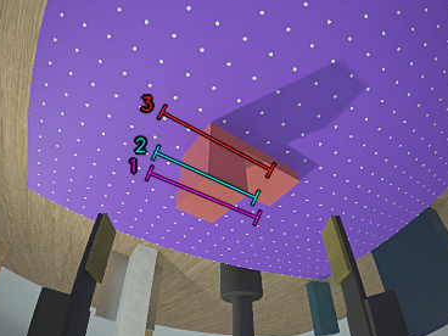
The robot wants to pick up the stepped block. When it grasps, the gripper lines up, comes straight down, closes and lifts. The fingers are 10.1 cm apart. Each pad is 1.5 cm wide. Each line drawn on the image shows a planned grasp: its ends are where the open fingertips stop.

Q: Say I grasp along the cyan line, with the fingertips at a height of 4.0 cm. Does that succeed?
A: Yes.
